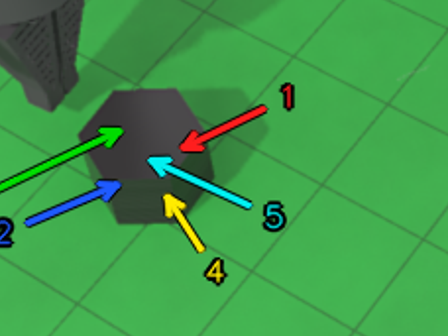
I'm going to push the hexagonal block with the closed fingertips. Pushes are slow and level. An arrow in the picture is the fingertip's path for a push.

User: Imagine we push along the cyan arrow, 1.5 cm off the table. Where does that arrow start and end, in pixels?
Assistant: From (248, 205) to (151, 160)

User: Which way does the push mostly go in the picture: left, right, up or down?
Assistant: left

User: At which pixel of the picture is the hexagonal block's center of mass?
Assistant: (147, 156)

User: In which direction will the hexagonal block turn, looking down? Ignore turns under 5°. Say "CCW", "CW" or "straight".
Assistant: straight
